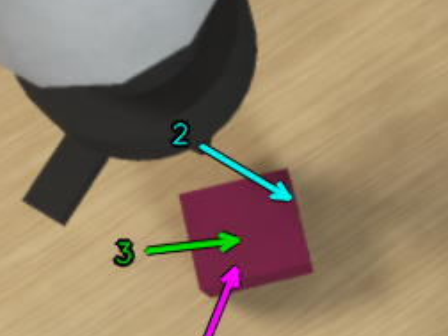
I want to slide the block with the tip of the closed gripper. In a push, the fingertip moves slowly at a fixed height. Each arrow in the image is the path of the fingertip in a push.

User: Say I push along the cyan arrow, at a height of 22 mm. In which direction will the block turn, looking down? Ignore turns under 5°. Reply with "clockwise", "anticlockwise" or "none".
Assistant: clockwise
